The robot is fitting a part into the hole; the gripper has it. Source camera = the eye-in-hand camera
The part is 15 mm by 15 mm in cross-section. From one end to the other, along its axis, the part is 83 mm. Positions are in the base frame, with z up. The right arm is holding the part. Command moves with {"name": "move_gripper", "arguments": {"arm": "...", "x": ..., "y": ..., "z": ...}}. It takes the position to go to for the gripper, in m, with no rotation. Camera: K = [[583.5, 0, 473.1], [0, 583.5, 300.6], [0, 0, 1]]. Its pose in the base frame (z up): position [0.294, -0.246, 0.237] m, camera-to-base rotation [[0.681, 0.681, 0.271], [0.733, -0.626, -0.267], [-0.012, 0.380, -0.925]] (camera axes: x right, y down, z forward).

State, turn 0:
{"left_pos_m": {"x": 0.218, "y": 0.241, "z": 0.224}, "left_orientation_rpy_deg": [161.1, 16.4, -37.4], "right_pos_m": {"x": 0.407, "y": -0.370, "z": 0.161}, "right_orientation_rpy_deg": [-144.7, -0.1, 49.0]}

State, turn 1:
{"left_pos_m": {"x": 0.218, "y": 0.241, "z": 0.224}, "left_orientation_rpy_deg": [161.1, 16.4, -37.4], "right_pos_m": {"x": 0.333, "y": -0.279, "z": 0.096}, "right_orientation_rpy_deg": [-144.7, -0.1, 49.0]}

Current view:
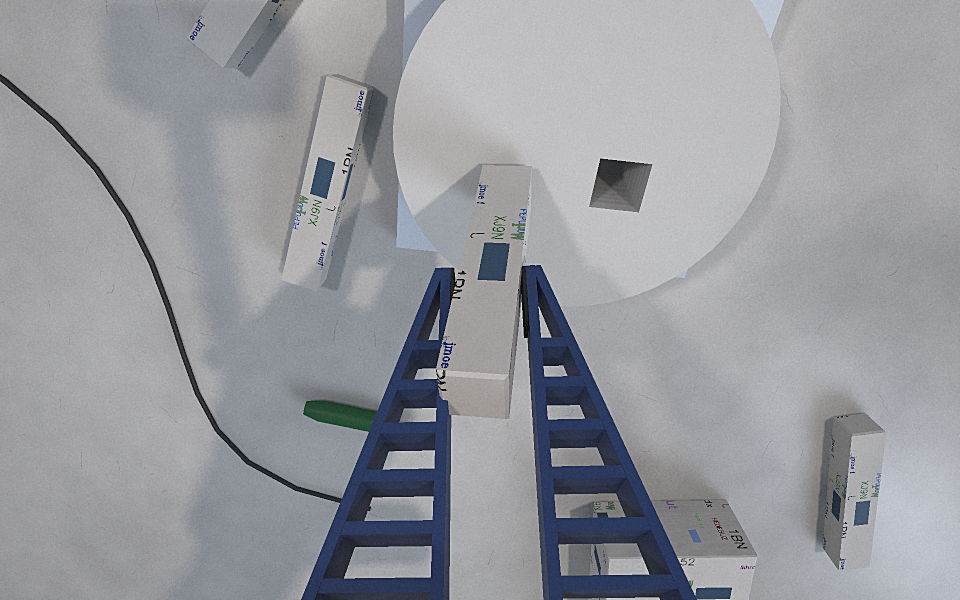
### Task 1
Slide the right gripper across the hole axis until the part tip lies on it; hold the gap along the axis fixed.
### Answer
{"name": "move_gripper", "arguments": {"arm": "right", "x": 0.358, "y": -0.254, "z": 0.097}}
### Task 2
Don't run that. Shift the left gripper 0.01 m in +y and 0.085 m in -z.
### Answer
{"name": "move_gripper", "arguments": {"arm": "left", "x": 0.218, "y": 0.251, "z": 0.139}}
